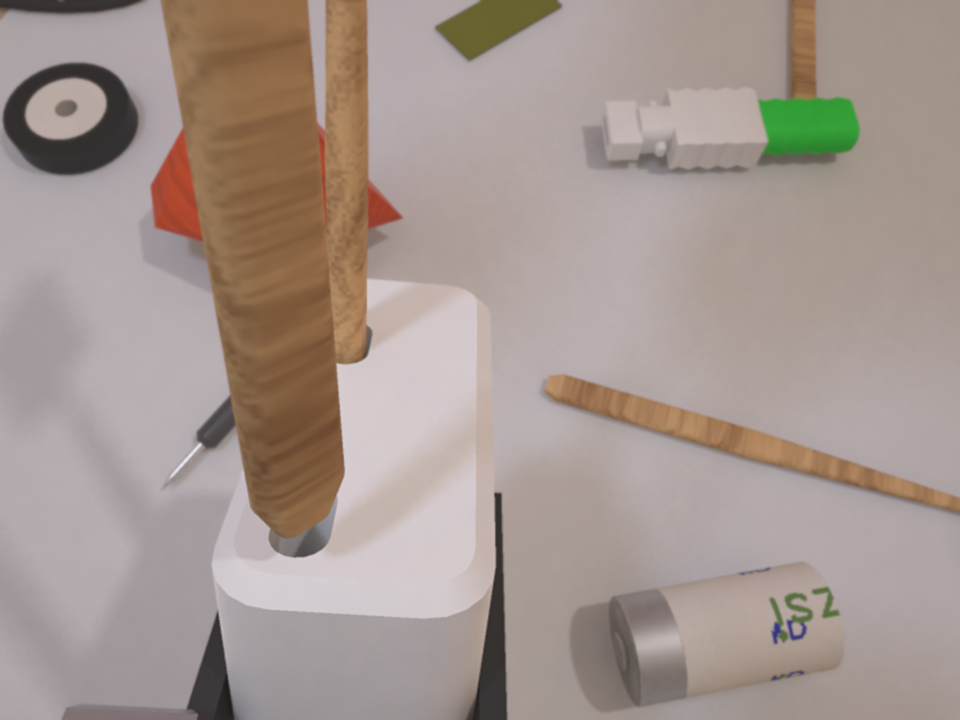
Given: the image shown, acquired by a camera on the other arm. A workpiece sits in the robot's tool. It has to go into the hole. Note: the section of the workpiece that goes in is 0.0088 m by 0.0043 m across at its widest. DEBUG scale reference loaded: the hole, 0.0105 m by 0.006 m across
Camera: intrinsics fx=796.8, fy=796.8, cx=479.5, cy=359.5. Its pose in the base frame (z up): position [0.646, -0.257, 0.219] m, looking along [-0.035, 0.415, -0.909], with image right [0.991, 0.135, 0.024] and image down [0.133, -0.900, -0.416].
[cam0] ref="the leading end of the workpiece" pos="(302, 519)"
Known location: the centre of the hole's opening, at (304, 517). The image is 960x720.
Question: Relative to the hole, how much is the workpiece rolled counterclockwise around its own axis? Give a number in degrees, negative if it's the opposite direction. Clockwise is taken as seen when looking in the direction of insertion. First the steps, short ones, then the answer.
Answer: Across its leading end, its midline runs from (277, 535) to (326, 504)
Matched to the hole, that would run from (296, 542) to (307, 498)
So it's rolled about 44° clockwise
So: -44

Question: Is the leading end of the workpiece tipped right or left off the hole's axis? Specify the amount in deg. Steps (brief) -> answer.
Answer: Leading end at (302, 519)
30 mm back along its center line: (262, 202)
If it were straight, that would be at (286, 202)
The difference has a component of 24.1 px left
At about 15.42 px/mm, that's 24.1 / 15.42 = 1.6 mm
Its back end leans asin(1.6 / 30) = 3° that way, so its leading end points right
So: right, 3°

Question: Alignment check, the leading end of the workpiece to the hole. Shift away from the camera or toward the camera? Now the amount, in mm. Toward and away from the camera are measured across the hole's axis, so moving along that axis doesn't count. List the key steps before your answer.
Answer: Leading end at (302, 519), hole at (304, 517)
Gap along the axis ≈ 6.9 mm
Pushed straight in, it lands at (305, 572)
Its miss has a component of 54.4 px toward the camera
Scale that way ≈ 7.79 px/mm
Offset = 54.4 / 7.79 = 7.0 mm
So: away, 7.0 mm

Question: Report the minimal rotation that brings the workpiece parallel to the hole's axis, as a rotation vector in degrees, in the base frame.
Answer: [-1, 2, -2]

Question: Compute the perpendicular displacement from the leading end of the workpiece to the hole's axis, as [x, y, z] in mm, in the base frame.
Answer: [-2.0, 5.7, -3.5]

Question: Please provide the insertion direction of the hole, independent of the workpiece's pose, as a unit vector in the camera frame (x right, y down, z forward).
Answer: [-0.09, 0.82, 0.56]
